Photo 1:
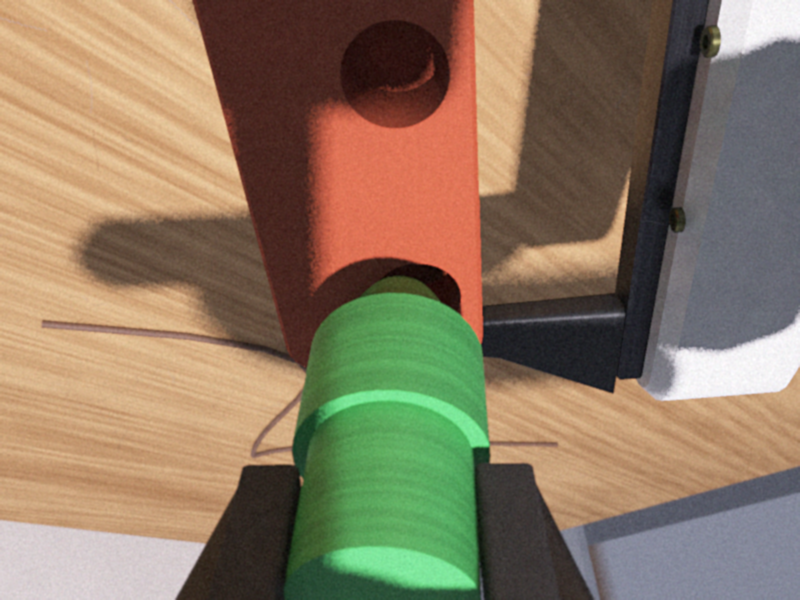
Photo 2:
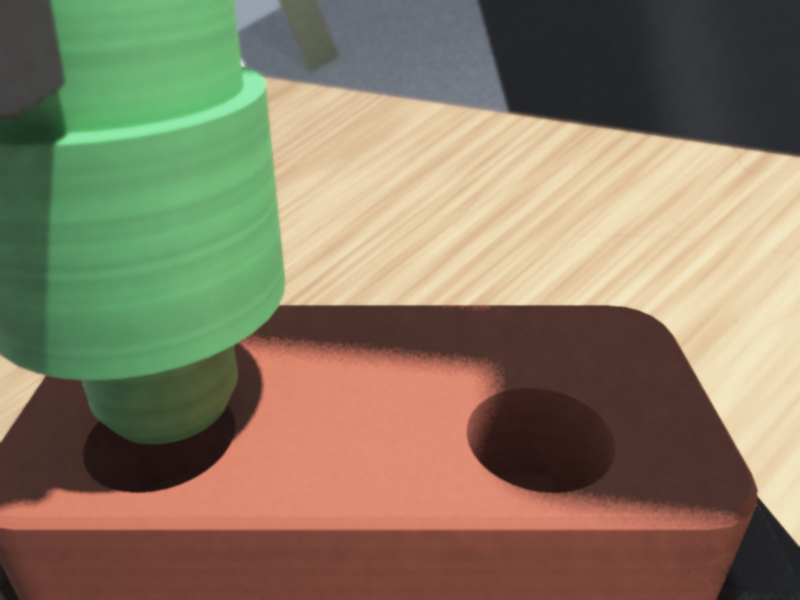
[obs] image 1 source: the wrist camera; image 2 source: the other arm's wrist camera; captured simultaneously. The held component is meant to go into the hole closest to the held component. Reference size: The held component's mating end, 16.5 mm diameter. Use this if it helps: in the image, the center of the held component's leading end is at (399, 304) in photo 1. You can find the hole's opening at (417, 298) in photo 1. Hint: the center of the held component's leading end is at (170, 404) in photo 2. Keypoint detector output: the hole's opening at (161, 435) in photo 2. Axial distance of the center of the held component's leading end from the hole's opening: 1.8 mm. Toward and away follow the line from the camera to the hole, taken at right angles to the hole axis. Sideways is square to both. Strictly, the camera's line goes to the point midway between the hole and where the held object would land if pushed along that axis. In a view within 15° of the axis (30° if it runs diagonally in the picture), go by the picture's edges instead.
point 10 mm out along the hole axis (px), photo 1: (418, 333)
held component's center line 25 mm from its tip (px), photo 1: (394, 402)
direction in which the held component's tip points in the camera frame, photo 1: [0.04, -0.63, 0.78]
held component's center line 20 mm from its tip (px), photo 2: (135, 253)
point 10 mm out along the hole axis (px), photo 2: (143, 367)
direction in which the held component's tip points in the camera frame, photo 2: [0.00, 0.85, 0.52]
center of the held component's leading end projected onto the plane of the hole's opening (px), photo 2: (172, 415)
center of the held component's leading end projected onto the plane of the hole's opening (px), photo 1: (399, 298)
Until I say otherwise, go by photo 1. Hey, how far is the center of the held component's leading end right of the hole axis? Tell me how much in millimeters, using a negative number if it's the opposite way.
-3.4
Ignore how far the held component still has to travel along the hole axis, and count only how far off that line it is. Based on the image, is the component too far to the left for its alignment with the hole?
Yes
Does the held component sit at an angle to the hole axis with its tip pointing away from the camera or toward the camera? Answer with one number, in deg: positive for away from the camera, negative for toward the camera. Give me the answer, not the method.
0
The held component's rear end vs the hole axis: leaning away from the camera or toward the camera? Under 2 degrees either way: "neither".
neither
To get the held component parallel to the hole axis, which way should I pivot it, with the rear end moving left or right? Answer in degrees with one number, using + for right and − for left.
2
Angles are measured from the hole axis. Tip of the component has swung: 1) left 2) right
2
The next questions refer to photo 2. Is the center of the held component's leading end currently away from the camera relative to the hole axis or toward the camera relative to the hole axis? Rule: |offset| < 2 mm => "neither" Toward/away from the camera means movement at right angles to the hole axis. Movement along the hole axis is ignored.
away
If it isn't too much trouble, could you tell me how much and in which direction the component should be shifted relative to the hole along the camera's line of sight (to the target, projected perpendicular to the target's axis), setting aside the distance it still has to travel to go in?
2.9 mm toward the camera
